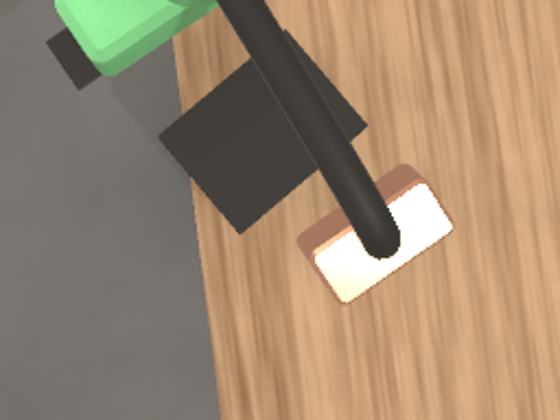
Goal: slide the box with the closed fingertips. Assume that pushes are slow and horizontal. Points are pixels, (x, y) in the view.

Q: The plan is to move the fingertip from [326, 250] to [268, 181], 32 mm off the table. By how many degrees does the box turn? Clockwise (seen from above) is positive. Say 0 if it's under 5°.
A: 11
